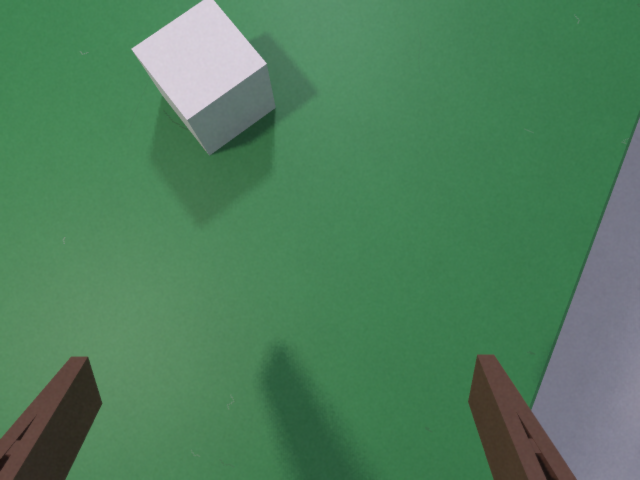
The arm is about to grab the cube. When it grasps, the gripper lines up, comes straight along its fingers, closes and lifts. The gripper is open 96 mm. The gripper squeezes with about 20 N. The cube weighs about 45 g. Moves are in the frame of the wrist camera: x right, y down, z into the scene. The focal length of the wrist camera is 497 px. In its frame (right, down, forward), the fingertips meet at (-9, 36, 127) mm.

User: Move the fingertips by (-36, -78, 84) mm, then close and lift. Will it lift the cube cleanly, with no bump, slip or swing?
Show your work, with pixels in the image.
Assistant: Open fingertips: (98, 140) and (325, 139)
Their height above the table: 10 mm
Way in: clear.
The fingers overlap it by 13 mm from their tips.
They meet a corner or a slope.
That's too steep for friction to hold.
Answer: No.
